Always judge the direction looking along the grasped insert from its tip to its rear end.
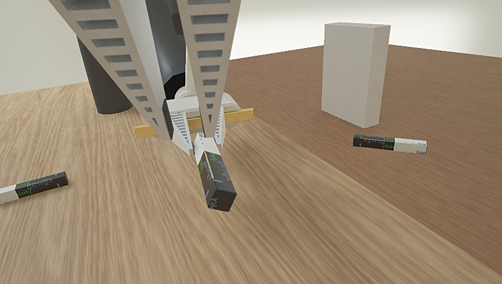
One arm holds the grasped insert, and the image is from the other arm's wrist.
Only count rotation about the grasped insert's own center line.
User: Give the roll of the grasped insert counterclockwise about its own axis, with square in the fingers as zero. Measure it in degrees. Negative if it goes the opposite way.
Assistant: -28
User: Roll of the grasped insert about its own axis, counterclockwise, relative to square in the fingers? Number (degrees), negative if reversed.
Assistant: -28
